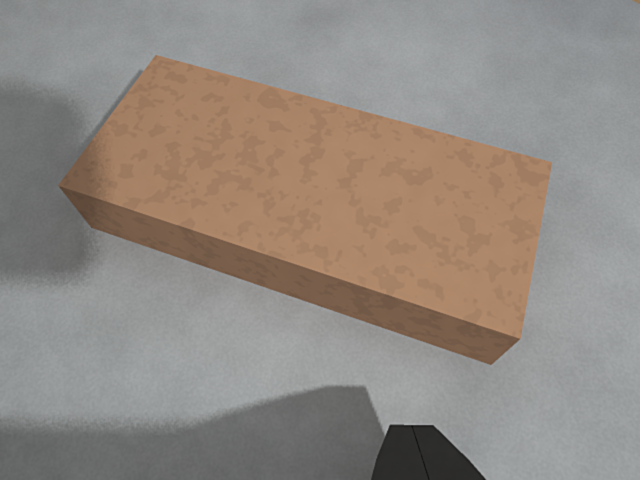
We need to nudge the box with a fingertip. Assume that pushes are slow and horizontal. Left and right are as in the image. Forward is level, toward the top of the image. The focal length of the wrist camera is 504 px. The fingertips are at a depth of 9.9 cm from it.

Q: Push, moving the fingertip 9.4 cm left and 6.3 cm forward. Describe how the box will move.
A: It slides along with almost no turn.

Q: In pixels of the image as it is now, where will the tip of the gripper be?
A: (22, 180)

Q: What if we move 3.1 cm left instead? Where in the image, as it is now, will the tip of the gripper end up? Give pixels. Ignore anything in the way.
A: (250, 443)

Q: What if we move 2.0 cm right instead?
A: (508, 443)

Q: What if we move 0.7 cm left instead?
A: (372, 443)
